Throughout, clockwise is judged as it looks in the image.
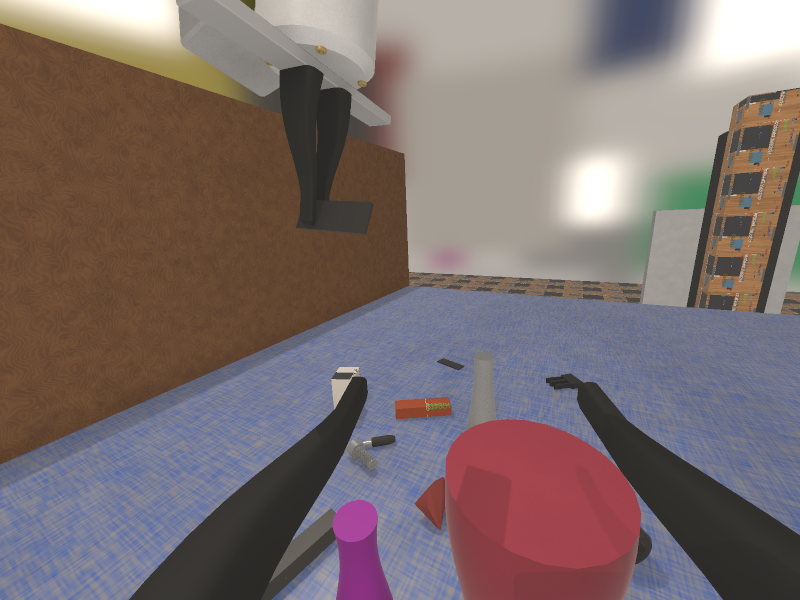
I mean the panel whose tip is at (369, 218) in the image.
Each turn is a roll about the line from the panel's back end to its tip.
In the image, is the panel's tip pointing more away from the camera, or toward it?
Toward

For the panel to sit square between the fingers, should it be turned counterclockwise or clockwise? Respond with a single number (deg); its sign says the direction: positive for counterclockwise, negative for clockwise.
20
